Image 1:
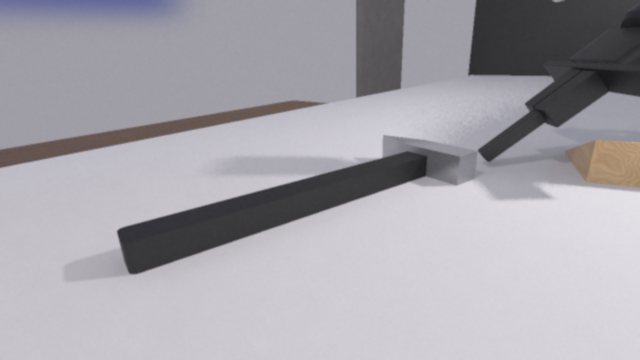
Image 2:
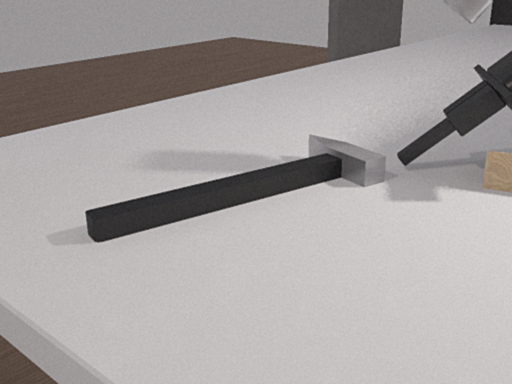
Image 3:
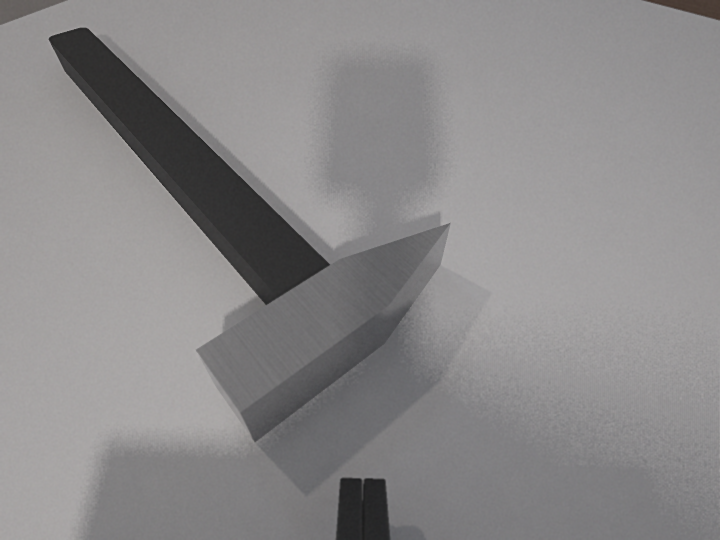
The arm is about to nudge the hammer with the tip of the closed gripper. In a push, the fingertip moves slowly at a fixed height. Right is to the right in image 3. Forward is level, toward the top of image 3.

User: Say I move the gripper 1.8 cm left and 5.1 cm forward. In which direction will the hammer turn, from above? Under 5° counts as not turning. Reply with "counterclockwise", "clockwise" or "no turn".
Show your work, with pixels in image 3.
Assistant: The push goes from [362, 495] to [305, 322].
In image 3, it goes mostly up.
The center of mass is at [296, 292].
The push's line passes through the center of mass.
Pushing up, through the center of mass, slides it with almost no turn.
Answer: no turn
